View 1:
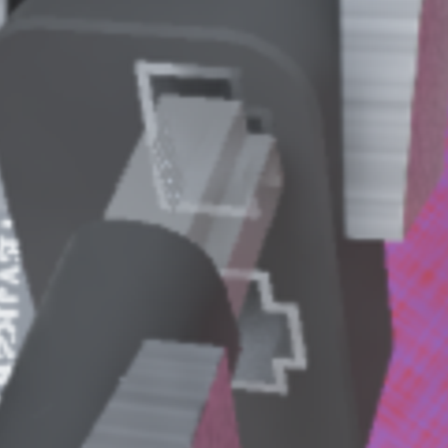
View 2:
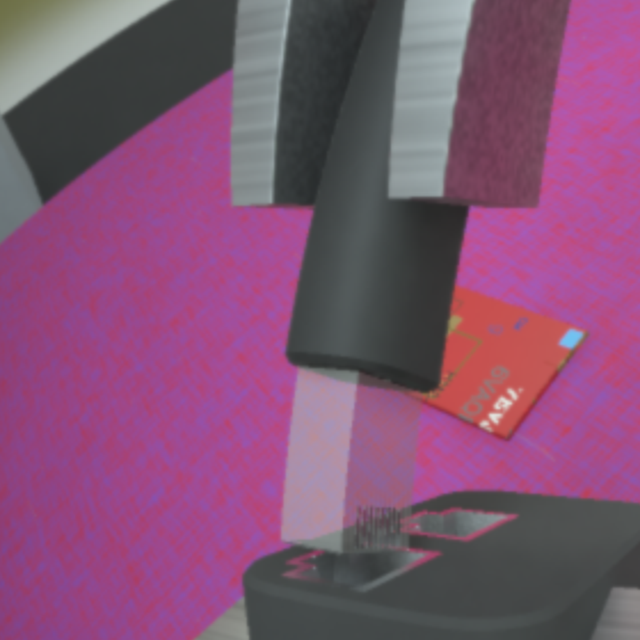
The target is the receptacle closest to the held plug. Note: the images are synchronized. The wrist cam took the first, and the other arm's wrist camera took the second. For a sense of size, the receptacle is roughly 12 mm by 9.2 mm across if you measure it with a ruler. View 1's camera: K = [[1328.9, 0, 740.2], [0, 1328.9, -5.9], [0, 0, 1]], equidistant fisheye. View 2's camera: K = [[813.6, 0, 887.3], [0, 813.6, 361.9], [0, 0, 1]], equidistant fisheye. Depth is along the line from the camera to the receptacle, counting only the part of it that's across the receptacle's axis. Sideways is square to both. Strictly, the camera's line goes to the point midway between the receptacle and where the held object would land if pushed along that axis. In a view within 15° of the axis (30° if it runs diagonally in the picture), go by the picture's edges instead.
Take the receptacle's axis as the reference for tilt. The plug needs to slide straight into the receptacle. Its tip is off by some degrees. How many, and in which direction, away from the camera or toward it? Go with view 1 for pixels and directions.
10 degrees, toward the camera.
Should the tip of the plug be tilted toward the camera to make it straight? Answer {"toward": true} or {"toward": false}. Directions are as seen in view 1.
{"toward": false}
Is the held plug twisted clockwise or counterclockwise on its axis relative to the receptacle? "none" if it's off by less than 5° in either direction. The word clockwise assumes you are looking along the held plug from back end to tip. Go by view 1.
none
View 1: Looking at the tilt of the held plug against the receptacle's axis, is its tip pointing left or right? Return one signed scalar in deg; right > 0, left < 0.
-5
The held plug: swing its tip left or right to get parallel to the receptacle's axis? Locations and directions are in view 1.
right
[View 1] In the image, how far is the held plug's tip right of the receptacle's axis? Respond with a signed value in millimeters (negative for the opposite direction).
1.6
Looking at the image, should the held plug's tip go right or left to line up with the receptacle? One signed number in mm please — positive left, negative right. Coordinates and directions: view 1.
1.6
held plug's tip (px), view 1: (215, 151)
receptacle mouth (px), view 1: (198, 141)
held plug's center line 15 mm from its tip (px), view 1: (157, 294)
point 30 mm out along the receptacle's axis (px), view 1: (57, 392)
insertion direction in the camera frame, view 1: [-0.03, -0.43, 0.90]
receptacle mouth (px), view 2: (365, 564)
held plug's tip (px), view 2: (347, 547)
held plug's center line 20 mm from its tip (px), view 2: (372, 322)
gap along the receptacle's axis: 1.3 mm
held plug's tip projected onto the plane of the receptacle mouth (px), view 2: (348, 561)
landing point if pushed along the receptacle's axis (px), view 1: (220, 143)
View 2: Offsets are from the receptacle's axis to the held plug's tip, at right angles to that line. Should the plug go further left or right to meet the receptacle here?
right
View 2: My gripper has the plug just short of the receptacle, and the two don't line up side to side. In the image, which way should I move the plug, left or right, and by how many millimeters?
Right, 1.6 mm
